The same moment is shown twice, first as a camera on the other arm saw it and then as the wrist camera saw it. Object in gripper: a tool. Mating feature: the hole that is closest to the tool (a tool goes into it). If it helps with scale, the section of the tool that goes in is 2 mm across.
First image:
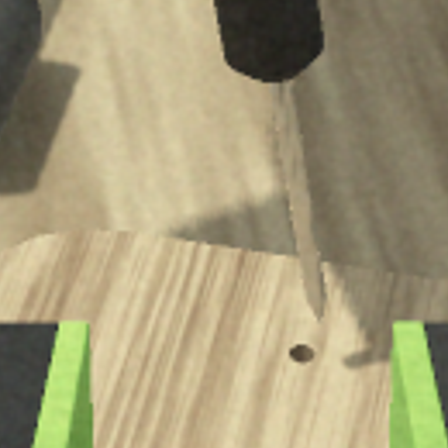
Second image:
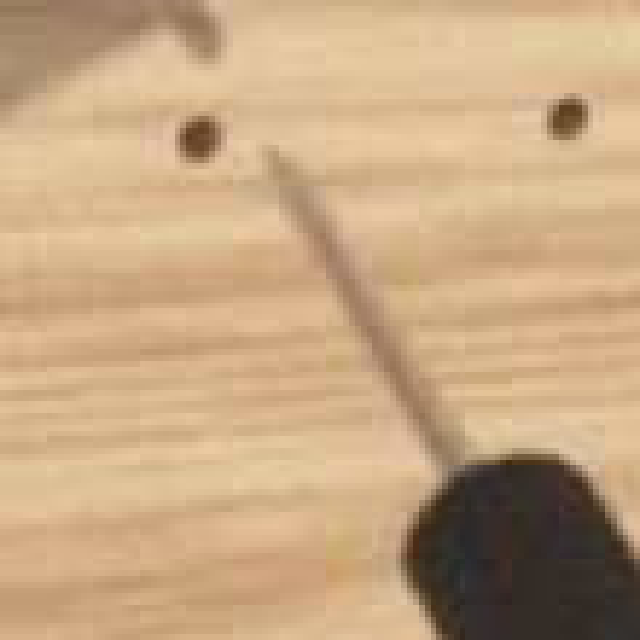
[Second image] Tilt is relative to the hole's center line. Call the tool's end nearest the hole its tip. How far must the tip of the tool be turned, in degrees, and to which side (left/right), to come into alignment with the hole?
3.2 degrees, left
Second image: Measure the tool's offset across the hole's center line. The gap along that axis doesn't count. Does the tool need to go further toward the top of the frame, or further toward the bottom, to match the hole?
Further toward the bottom
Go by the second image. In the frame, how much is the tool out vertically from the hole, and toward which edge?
1.6 mm, toward the top edge
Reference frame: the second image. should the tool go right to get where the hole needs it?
no
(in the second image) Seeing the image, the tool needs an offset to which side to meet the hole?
The left
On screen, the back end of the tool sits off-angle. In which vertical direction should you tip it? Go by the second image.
Up
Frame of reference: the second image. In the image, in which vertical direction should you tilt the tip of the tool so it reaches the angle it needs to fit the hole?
Down
